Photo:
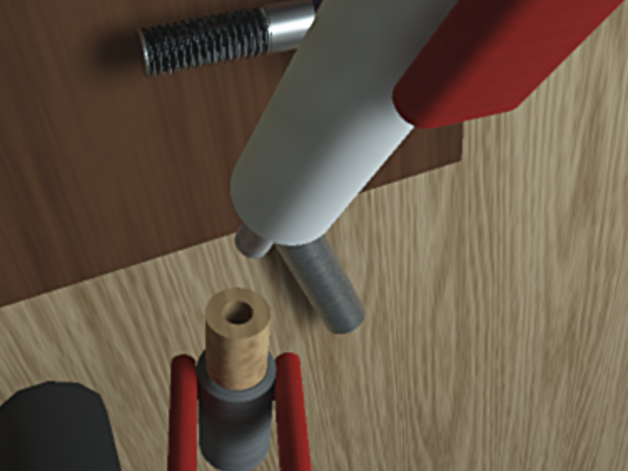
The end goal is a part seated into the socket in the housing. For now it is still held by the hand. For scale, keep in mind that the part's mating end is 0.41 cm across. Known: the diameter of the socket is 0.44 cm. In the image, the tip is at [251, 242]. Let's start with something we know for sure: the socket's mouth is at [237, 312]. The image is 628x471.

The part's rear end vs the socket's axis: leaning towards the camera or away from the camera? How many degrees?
towards, 18 degrees

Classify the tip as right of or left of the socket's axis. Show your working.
Tip at [251, 242], socket at [237, 312]
Gap along the axis ≈ 24.9 mm
Pushed straight in, it lands at [245, 369]
Its miss has a component of 10.0 px right
Scale that way ≈ 7.15 px/mm
Offset = 10.0 / 7.15 = 1.4 mm
=> right

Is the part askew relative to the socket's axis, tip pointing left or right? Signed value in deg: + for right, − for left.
-15

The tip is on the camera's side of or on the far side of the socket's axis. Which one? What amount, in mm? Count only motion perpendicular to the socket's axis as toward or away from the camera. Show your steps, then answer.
Tip at [251, 242], socket at [237, 312]
Gap along the axis ≈ 24.9 mm
Pushed straight in, it lands at [245, 369]
Its miss has a component of 56.5 px towards the camera
Scale that way ≈ 5.69 px/mm
Offset = 56.5 / 5.69 = 9.9 mm
=> camera's side, 9.9 mm

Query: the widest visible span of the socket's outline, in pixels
31 px

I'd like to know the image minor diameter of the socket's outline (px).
24 px

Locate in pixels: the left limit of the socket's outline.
[222, 312]

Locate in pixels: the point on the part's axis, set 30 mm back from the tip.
[354, 89]

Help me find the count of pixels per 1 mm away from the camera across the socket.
5.4

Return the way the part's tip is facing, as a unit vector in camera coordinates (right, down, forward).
[-0.24, 0.31, 0.92]
